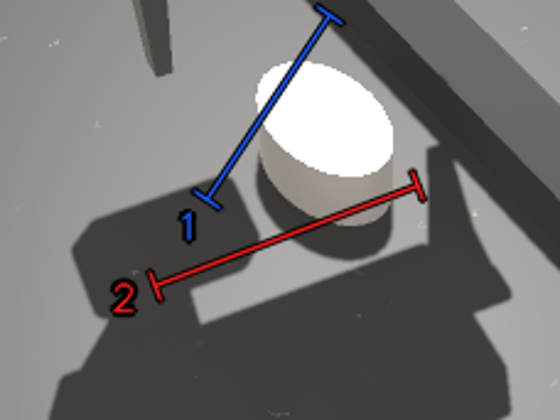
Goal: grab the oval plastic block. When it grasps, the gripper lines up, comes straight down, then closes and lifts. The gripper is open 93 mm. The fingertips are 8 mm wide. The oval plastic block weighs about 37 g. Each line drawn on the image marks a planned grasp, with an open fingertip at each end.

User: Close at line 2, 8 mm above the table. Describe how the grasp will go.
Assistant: A finger catches its edge, and pushes it aside.
